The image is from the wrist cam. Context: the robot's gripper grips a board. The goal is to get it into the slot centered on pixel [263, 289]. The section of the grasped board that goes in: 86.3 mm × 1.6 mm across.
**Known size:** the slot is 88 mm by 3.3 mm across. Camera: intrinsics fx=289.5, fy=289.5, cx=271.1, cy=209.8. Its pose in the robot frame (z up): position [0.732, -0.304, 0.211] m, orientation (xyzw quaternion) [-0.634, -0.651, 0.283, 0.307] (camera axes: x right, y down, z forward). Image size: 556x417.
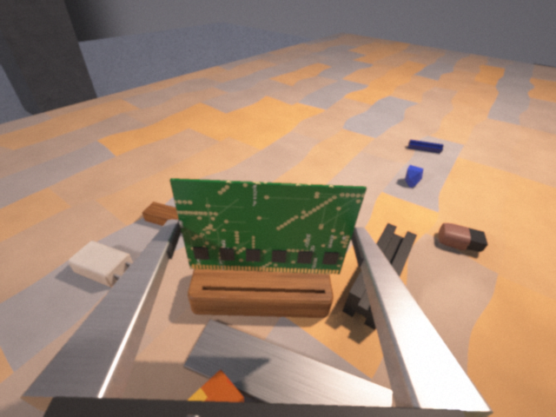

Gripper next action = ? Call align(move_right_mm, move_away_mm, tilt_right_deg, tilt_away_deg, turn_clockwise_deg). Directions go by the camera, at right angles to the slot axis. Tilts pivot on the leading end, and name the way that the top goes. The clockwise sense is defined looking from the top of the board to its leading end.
align(-0.3, 15.5, 0, 0, -1)
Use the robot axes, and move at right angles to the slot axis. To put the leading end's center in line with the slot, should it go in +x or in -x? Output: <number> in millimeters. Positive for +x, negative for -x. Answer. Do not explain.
-15.5
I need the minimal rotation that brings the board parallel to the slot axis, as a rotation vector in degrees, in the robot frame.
[0, 0, 0]
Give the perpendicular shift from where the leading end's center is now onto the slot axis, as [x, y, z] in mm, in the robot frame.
[-15.5, -0.1, 0.0]
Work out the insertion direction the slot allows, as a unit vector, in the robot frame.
[0.00, 0.00, -1.00]
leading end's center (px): (265, 270)
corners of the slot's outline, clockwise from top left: (203, 286), (324, 289), (324, 293), (202, 290)
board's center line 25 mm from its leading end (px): (266, 240)
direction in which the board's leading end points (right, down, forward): [-0.04, 0.76, 0.65]
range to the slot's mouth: 21.4 cm
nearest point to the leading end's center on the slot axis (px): (265, 250)
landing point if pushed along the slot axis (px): (263, 309)
